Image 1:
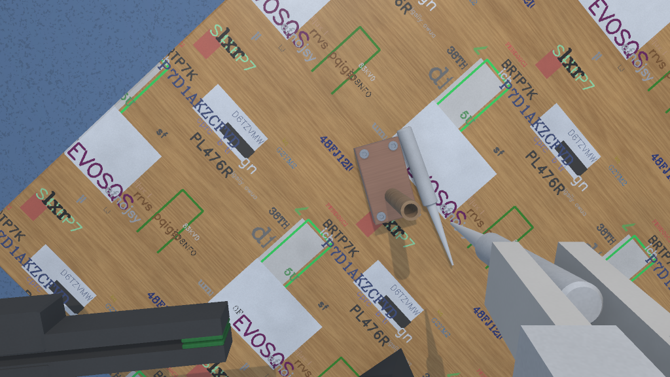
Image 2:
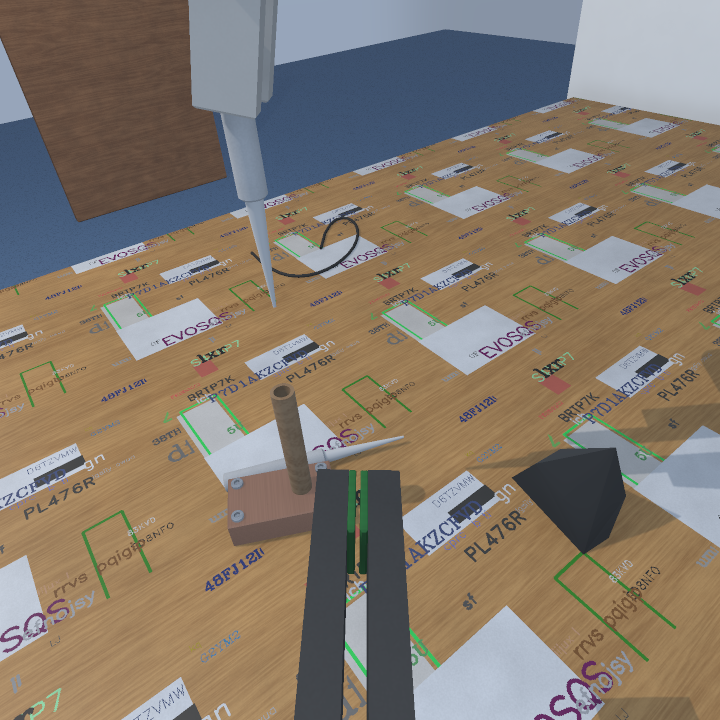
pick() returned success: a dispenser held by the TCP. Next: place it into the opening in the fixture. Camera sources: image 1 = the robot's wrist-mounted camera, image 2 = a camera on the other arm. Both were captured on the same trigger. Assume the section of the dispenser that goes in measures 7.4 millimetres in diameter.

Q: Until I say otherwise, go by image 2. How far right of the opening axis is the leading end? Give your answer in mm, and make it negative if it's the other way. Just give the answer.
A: 4.2
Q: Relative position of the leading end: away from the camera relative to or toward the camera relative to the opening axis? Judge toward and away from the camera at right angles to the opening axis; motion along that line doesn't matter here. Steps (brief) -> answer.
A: Image 2: leading end at (274, 306), opening at (282, 391)
Image 1: leading end at (451, 223), opening at (410, 210)
Let g be the gap along the axis, d the offset away from image 2's camera, and s the offset to the right in image 2
s ≈ 4.2 mm
In image 2 it looks 37.1 mm out along the axis: 0.75 g + 0.66 d - 0.01 s = 37.1
In image 1 it looks -7.4 mm across the axis (down is positive): -0.84 d + 0.55 s = -7.4
Solving: g = 39.4 mm, d = 11.6 mm
Answer: Away
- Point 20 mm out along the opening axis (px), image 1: (418, 216)
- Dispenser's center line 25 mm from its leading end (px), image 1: (467, 233)
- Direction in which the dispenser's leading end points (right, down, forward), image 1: [-0.02, -0.10, 0.99]
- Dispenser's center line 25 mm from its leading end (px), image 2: (264, 256)
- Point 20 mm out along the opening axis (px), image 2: (275, 358)
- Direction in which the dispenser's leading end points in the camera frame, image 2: [0.06, 0.78, 0.62]
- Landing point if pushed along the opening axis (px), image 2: (287, 374)
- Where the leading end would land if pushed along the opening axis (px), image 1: (432, 211)
